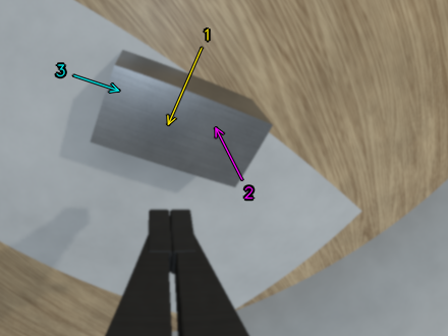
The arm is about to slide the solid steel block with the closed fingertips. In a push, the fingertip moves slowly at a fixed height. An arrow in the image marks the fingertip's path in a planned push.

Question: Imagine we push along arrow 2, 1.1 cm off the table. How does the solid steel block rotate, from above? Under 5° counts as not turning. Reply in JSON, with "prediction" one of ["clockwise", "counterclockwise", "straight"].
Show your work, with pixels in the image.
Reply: The push goes from (242, 179) to (215, 128).
In the image, it goes mostly up.
The center of mass is at (179, 117). Projected to the push's height, it's at (178, 112).
The push's line passes right of the center of mass.
Pushing up, right of the center of mass, turns it counterclockwise.
Answer: {"prediction": "counterclockwise"}
